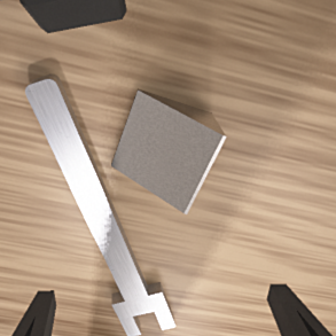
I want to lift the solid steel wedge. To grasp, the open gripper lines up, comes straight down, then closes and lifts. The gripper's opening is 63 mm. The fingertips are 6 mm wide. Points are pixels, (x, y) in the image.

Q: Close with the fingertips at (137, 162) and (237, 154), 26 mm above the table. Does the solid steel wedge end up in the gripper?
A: No.
